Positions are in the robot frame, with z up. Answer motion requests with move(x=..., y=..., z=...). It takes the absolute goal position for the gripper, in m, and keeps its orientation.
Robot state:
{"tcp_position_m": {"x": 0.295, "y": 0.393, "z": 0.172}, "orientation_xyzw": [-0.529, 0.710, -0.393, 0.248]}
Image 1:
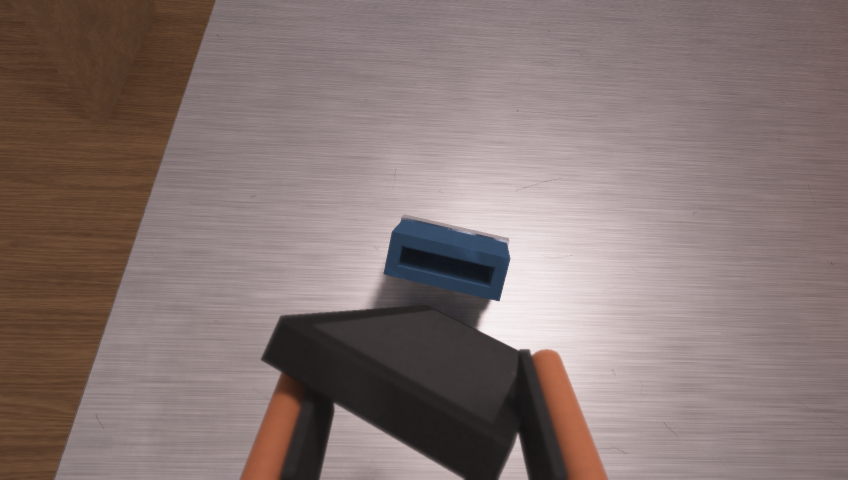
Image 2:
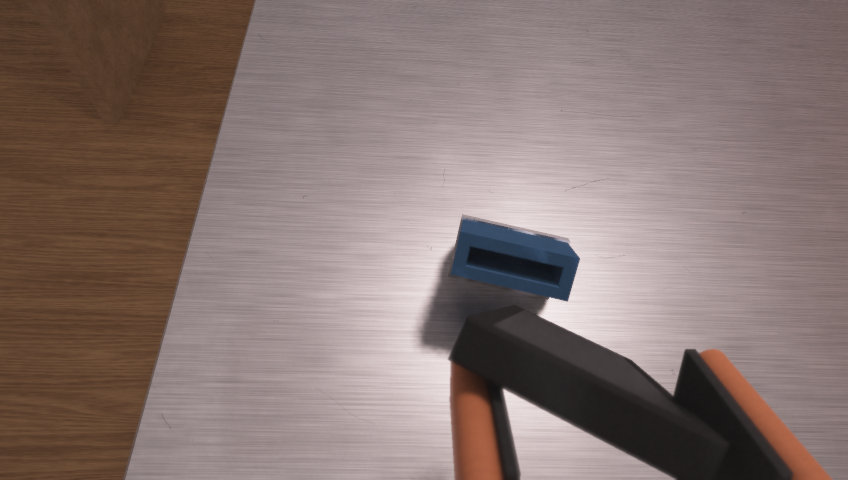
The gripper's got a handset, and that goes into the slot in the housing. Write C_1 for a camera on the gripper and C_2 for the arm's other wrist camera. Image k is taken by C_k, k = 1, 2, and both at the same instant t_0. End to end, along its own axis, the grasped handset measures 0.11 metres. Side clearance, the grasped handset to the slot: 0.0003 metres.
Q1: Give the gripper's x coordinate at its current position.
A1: 0.295 m
